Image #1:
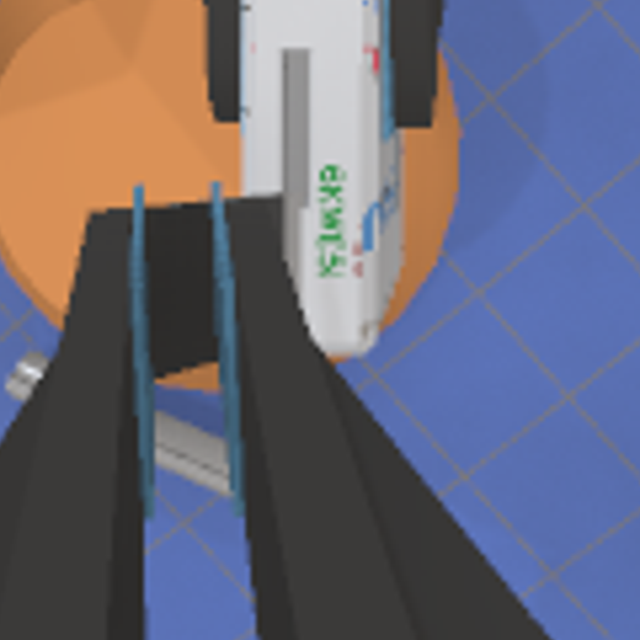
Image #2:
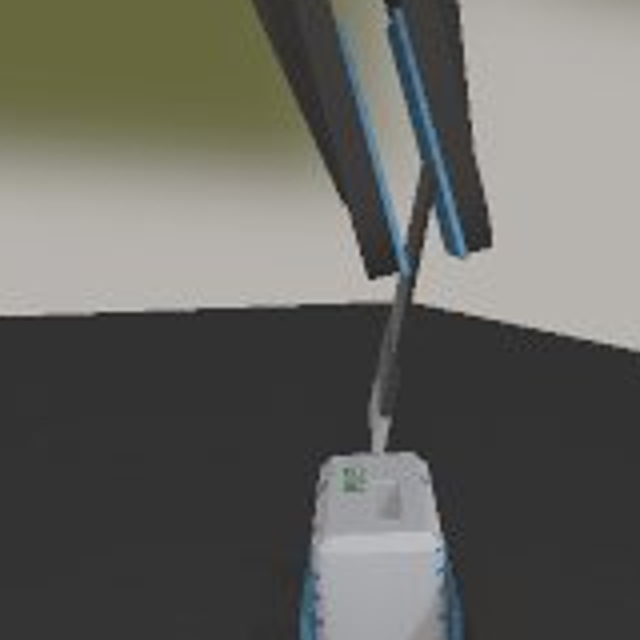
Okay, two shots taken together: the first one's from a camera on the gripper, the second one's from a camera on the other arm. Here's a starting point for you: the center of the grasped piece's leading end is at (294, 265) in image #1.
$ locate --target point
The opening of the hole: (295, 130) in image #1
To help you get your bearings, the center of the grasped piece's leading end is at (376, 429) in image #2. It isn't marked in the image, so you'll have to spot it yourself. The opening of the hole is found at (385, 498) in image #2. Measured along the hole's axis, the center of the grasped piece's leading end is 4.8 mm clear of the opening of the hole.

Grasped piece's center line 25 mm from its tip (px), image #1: (173, 289)
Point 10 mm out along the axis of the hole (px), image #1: (278, 152)
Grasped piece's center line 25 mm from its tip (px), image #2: (421, 207)
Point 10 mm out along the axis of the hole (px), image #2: (381, 401)
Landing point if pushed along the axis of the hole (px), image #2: (378, 472)
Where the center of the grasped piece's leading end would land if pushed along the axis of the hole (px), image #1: (302, 251)
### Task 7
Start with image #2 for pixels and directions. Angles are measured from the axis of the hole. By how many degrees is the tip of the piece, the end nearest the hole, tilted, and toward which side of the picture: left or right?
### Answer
13° to the left
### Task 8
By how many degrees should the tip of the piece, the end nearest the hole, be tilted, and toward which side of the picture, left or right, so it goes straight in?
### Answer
13° to the right
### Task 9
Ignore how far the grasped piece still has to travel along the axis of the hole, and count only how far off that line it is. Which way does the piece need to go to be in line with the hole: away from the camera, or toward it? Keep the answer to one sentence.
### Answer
It needs to go toward the camera.
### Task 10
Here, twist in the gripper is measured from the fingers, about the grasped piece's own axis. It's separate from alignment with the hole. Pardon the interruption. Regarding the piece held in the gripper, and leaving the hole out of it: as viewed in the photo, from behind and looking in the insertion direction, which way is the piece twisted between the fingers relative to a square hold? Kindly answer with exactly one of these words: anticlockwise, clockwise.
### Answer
clockwise
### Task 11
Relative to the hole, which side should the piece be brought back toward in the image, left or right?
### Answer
Right
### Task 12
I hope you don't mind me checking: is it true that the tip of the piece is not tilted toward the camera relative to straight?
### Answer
Yes
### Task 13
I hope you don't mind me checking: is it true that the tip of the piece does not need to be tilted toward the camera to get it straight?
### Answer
No
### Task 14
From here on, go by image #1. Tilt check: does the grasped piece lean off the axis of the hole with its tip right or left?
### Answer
Right
